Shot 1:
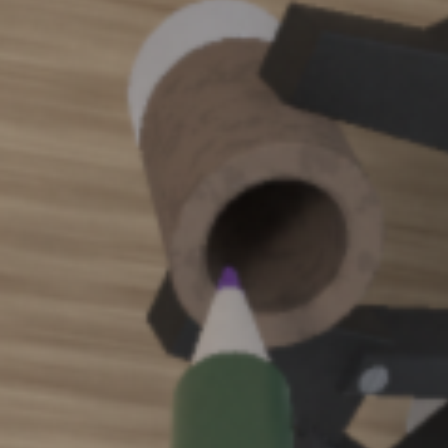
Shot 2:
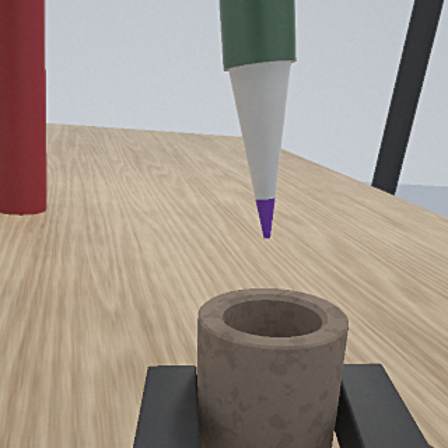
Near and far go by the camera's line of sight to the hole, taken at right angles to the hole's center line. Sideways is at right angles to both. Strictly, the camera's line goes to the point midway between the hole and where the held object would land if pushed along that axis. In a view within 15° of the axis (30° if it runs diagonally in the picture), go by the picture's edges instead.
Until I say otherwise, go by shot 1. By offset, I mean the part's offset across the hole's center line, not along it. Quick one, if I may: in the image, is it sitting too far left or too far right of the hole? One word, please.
left
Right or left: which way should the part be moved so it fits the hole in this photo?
right
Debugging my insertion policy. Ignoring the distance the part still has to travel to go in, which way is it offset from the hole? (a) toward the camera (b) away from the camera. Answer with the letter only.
a
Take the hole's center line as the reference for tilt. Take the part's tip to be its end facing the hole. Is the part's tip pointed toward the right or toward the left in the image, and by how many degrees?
Toward the right, 8°
